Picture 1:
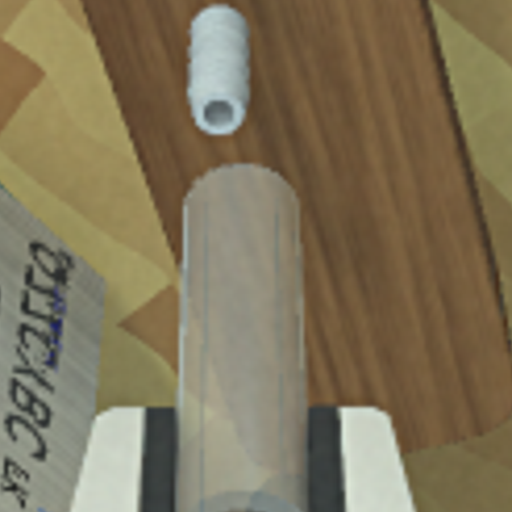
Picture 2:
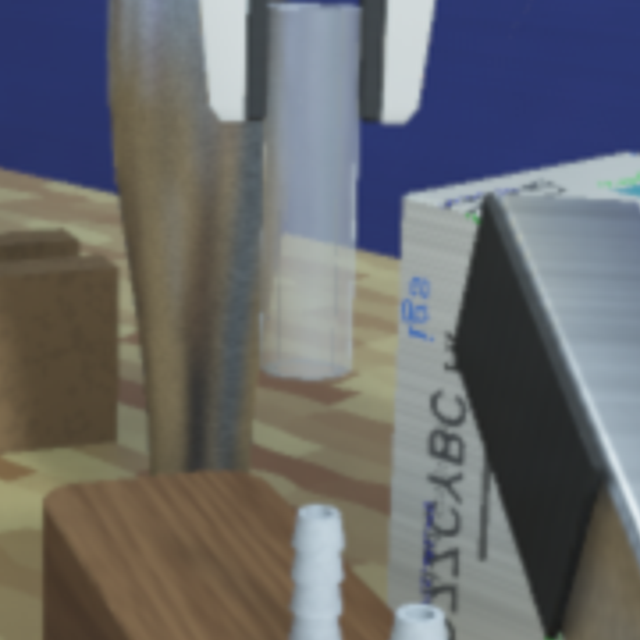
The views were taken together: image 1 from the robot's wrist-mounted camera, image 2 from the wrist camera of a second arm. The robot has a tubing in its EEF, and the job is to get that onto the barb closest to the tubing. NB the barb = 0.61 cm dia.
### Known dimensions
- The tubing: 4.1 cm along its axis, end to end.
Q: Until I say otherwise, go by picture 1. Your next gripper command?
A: Tilt the tubing's tail end 3° toward the camera, pivoting on its leading end. Move the tubing 2.2 mm left. Then guide it straight on.
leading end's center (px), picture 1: [241, 209]
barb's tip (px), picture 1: [218, 113]
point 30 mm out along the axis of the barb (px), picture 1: [216, 294]
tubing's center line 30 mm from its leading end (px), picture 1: [242, 438]
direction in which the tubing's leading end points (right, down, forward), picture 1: [-0.02, -0.60, 0.80]
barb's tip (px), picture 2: [319, 512]
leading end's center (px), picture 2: [304, 369]
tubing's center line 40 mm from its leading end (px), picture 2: [313, 16]
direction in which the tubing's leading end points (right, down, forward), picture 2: [-0.01, 0.98, 0.19]
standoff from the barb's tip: 17.6 mm
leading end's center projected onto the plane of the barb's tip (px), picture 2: [300, 514]
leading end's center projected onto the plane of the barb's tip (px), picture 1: [241, 109]
